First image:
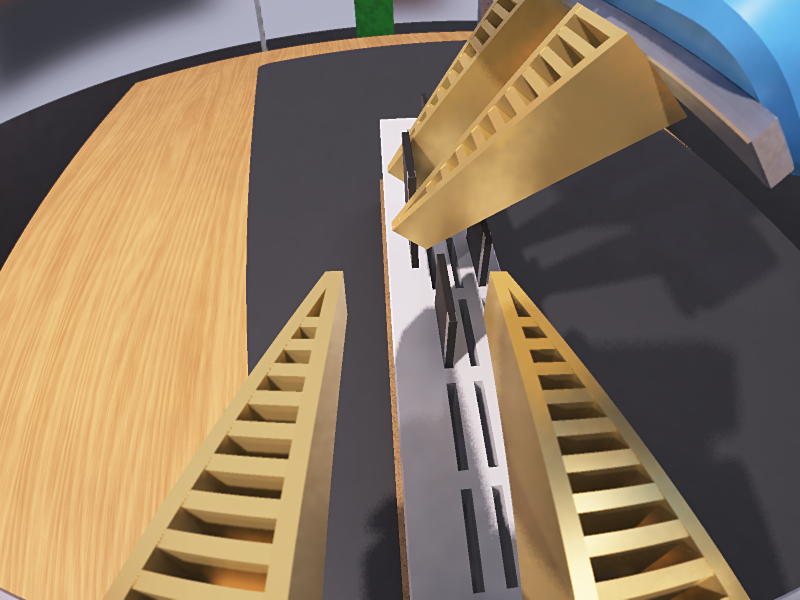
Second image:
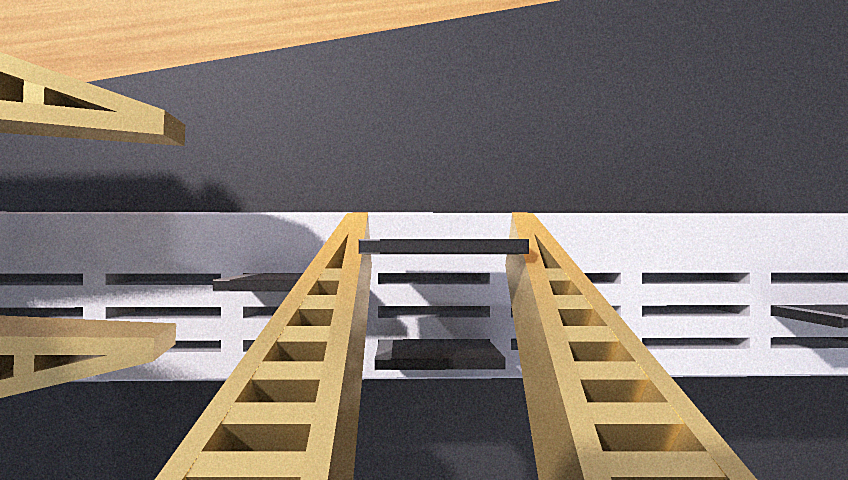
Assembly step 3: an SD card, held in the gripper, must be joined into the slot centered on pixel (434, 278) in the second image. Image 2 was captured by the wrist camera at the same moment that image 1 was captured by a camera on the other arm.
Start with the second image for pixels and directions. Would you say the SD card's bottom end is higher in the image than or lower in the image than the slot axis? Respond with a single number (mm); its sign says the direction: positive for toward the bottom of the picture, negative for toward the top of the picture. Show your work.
Leading end at (436, 249), slot at (434, 278)
Gap along the axis ≈ 9.7 mm
Pushed straight in, it lands at (433, 249)
Its miss has a component of 29.6 px toward the top of the picture
Scale that way ≈ 4.58 px/mm
Offset = 29.6 / 4.58 = 6.5 mm
Answer: -6.5

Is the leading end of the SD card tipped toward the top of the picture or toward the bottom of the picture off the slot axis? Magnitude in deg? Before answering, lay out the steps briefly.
Leading end at (436, 249)
30 mm back along its center line: (443, 246)
If it were straight, that would be at (450, 250)
The difference has a component of 4.1 px toward the top of the picture
At about 6.92 px/mm, that's 4.1 / 6.92 = 0.6 mm
Its tail end leans asin(0.6 / 30) = 1° that way, so its leading end points toward the bottom of the picture
Answer: 1 deg down

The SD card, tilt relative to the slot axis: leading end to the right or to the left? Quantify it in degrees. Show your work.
Leading end at (436, 249)
30 mm back along its center line: (443, 246)
If it were straight, that would be at (450, 250)
The difference has a component of 6.8 px to the left
At about 6.91 px/mm, that's 6.8 / 6.91 = 1.0 mm
Its tail end leans asin(1.0 / 30) = 2° that way, so its leading end points to the right
Answer: 2 deg right
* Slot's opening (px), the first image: (432, 262)
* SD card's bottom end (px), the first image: (412, 241)
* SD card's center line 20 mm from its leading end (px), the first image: (409, 188)
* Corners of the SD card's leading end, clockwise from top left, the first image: (406, 217), (412, 216), (419, 268), (411, 268)
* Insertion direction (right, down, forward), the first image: [0.03, 0.67, 0.74]
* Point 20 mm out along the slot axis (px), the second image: (440, 285)
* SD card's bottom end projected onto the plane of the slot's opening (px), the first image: (412, 264)
